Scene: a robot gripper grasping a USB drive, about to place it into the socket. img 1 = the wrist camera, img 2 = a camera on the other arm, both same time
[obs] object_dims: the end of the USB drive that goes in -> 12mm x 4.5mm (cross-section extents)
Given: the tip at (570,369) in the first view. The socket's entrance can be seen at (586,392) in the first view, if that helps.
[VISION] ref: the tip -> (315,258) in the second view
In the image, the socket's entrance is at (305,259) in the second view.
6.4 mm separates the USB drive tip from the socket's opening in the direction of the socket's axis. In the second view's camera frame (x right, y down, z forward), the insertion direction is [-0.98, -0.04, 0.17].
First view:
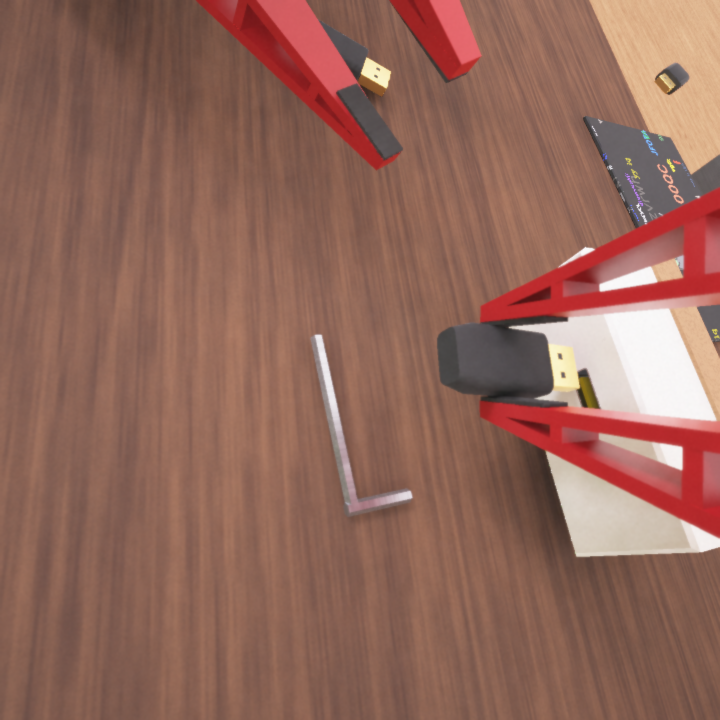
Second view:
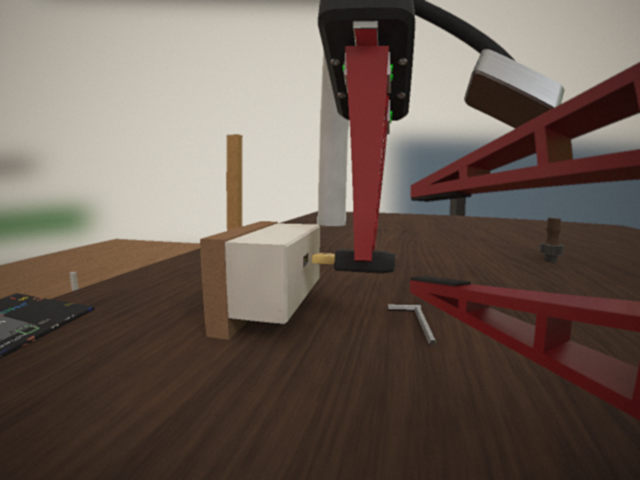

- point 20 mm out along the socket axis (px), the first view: (534,394)
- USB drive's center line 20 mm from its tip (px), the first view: (514,363)
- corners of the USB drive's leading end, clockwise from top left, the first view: (560,351), (573,346), (580,388), (567,392)
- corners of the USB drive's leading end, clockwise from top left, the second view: (312,254), (318,252), (318,261), (311,263)
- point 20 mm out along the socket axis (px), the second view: (342,261)
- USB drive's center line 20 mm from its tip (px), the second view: (353,260)
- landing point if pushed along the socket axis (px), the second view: (303,257)
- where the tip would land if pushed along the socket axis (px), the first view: (586,369)

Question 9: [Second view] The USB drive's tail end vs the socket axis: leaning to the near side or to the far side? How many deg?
5 degrees to the near side

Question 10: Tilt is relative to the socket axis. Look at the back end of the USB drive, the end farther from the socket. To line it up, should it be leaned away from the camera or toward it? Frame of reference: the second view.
Away

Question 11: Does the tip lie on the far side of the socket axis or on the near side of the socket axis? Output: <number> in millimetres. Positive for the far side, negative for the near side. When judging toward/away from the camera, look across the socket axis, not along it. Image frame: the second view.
-6.5

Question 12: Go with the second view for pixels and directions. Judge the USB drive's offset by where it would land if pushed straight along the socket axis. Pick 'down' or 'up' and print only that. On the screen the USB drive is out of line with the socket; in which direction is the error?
up

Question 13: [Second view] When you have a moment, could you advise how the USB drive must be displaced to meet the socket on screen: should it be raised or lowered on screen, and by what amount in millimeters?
Lowered, 1.2 mm

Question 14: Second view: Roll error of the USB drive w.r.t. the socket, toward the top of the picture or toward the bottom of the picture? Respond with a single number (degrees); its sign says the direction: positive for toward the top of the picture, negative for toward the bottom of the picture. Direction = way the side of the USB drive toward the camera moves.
6

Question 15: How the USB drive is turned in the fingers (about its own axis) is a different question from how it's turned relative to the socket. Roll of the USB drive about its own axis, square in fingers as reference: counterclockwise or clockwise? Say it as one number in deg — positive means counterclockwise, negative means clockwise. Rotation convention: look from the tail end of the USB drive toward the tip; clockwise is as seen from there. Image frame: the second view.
16

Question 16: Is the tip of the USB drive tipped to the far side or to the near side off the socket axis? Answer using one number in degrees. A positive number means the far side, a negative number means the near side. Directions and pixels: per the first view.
-1
